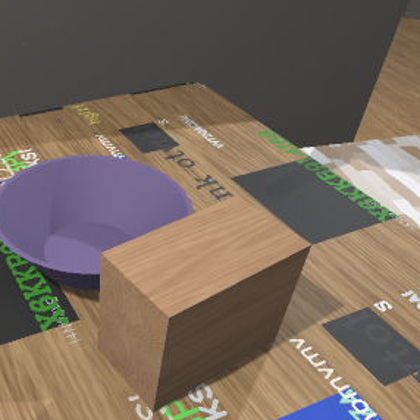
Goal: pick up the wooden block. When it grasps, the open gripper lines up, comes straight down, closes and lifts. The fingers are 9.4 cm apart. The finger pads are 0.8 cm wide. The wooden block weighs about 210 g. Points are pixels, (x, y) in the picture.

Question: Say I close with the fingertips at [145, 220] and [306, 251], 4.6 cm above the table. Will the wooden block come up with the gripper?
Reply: No
